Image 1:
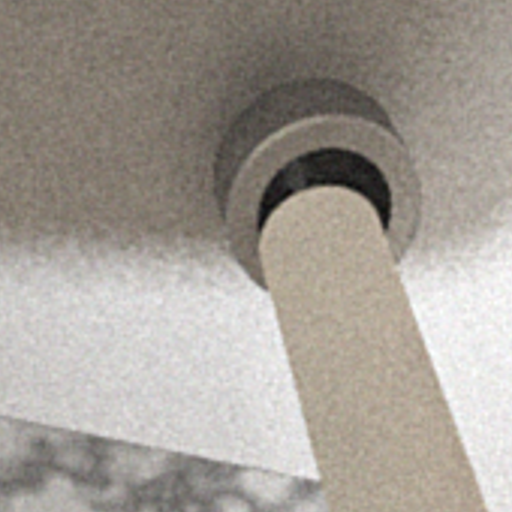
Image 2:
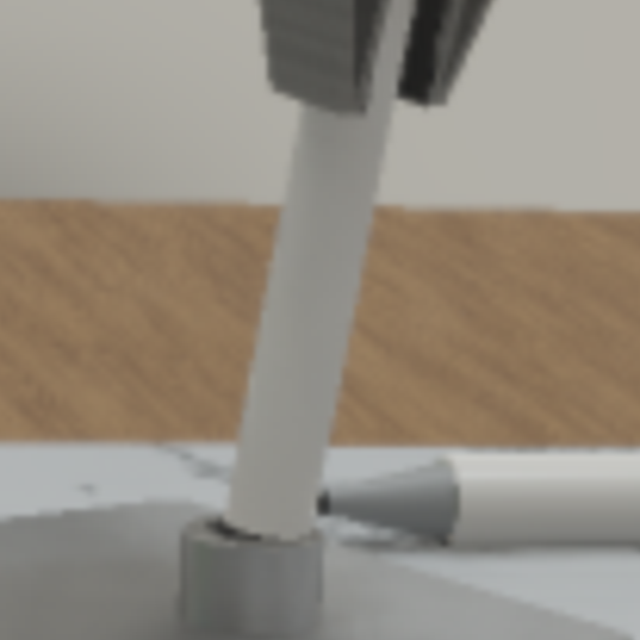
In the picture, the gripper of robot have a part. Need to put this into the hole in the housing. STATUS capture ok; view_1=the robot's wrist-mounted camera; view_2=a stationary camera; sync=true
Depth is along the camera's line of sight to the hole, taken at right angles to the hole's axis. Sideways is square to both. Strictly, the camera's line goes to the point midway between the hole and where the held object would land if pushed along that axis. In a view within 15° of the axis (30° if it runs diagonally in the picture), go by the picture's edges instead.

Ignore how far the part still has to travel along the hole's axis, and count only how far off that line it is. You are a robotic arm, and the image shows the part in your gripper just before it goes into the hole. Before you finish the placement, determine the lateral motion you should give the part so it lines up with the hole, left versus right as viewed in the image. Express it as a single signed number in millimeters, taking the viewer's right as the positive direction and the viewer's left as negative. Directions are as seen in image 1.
+1.2 mm
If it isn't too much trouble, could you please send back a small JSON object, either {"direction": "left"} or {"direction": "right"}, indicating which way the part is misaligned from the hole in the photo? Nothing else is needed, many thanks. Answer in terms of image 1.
{"direction": "left"}
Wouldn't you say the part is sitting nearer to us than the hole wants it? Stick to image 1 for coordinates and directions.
No
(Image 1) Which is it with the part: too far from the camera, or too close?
Too far from the camera, 1.7 mm.
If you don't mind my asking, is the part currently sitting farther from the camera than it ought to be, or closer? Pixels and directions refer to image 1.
farther
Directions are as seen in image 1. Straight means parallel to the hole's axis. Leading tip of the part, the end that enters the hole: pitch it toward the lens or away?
Away
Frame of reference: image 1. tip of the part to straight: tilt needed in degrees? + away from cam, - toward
+8°
